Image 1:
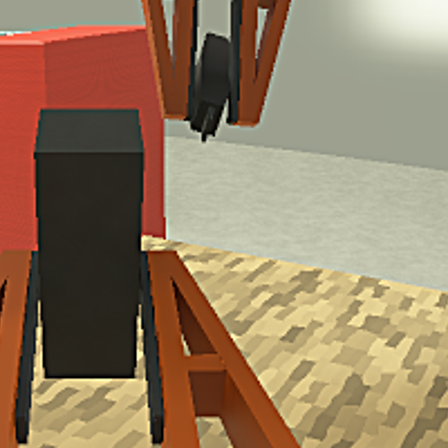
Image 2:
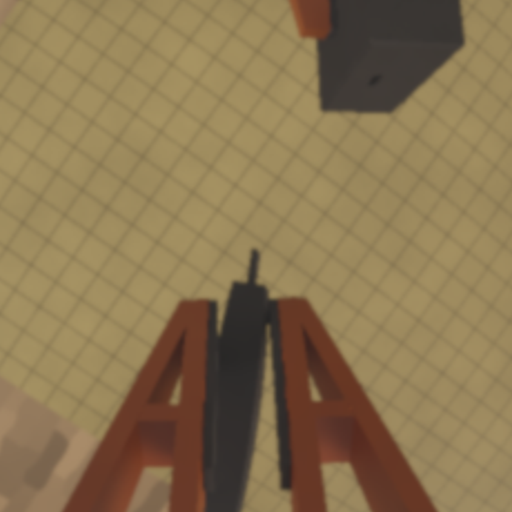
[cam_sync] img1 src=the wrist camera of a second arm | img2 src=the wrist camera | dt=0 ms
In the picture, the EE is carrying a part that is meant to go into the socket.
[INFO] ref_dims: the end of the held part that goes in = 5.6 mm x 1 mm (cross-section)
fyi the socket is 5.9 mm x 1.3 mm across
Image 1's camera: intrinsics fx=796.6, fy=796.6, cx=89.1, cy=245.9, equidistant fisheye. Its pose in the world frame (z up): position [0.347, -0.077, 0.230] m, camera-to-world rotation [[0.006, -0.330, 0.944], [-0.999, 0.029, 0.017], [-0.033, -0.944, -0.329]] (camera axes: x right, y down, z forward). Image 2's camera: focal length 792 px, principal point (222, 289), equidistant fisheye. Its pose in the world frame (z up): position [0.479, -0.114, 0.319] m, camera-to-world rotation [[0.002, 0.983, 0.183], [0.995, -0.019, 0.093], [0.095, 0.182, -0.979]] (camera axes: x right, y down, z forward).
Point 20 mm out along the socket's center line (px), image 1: (99, 156)

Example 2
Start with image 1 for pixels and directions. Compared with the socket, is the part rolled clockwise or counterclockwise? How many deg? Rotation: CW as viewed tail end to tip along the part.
12 degrees counterclockwise
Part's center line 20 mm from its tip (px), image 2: (238, 382)
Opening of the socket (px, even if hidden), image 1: (101, 210)

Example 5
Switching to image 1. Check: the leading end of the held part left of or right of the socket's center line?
Right

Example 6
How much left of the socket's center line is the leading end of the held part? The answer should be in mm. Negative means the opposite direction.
-20.5

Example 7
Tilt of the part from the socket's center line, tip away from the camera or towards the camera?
Away

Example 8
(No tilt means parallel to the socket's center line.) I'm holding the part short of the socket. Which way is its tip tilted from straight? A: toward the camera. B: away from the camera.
B
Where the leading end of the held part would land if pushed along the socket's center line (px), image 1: (229, 200)
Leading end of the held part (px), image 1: (206, 130)
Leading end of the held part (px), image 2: (256, 251)
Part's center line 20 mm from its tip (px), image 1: (210, 87)
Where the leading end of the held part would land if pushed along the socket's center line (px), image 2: (251, 75)
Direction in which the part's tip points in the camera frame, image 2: [0.14, -0.98, 0.12]
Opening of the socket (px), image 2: (375, 80)

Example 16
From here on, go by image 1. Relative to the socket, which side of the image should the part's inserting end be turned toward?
Right
